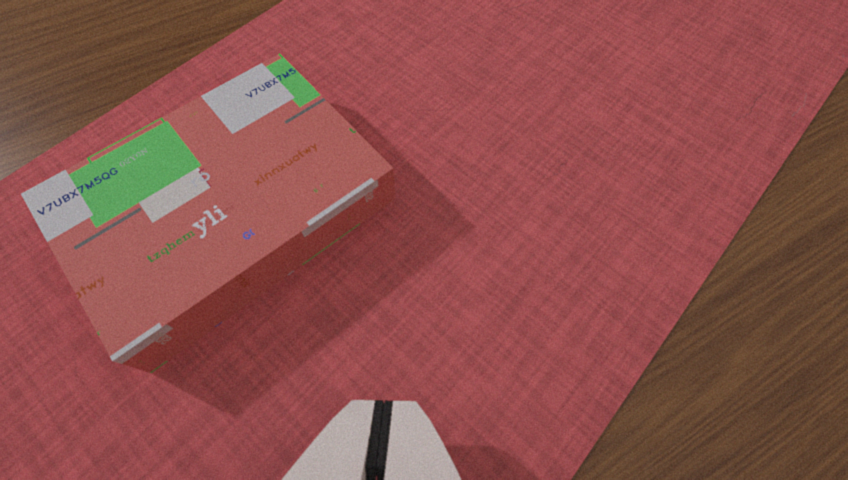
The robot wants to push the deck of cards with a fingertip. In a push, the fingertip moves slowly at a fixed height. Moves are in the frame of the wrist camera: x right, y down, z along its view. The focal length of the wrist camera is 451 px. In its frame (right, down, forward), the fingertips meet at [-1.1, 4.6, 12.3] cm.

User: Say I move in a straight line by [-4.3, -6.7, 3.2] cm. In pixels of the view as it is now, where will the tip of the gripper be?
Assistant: [268, 177]

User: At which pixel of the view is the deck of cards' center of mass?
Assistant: [222, 196]

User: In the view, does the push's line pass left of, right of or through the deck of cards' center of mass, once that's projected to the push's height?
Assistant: Right of it

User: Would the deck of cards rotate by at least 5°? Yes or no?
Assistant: Yes
